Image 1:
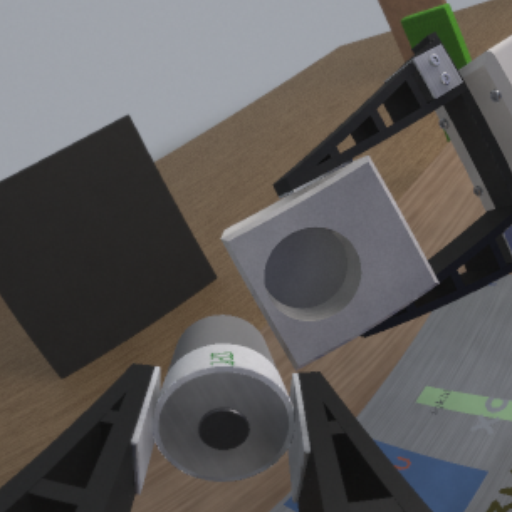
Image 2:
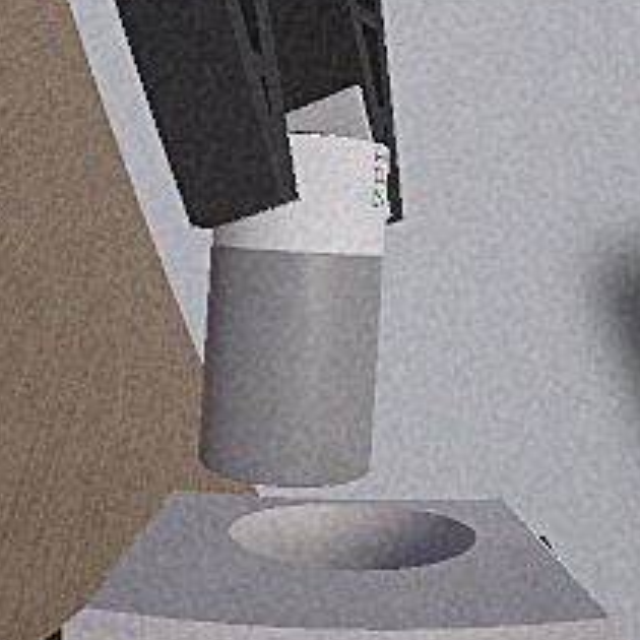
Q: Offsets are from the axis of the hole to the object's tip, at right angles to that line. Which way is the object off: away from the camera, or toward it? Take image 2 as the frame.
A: away
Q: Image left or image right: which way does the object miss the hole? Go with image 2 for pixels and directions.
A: Image left
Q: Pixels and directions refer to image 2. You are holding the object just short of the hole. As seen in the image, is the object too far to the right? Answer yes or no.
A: No
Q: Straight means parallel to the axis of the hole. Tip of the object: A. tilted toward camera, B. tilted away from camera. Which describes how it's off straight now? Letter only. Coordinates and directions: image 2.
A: B
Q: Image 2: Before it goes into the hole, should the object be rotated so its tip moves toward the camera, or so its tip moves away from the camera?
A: It should be rotated so its tip moves toward the camera.
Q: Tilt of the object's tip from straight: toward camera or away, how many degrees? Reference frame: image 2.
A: Away, 3°
